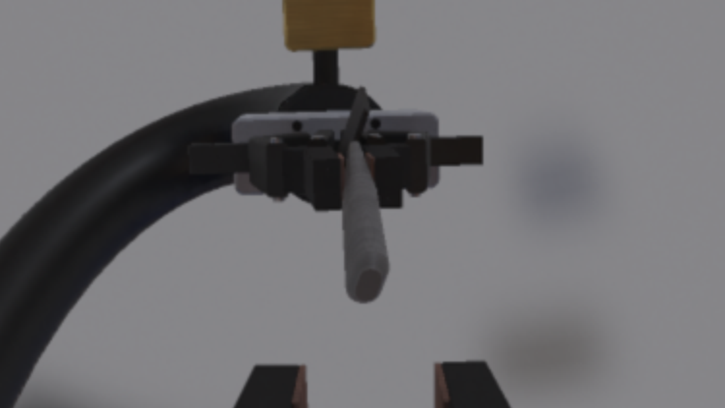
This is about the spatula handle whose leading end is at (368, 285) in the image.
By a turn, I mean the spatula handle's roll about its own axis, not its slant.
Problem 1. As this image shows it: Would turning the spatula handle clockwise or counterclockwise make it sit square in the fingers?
counterclockwise
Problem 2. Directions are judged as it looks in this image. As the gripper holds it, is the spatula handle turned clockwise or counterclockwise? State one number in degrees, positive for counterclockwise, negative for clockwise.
-18.9
